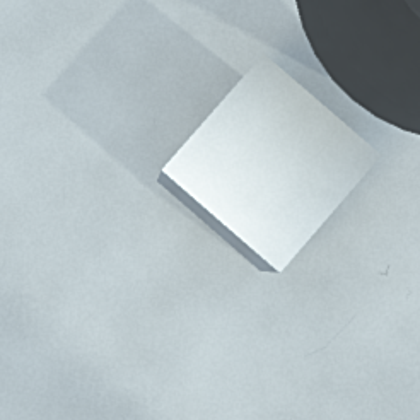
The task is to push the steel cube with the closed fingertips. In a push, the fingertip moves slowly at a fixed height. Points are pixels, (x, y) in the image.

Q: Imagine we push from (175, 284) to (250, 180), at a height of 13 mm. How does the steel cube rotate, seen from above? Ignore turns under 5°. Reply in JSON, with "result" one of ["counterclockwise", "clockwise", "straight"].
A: {"result": "straight"}
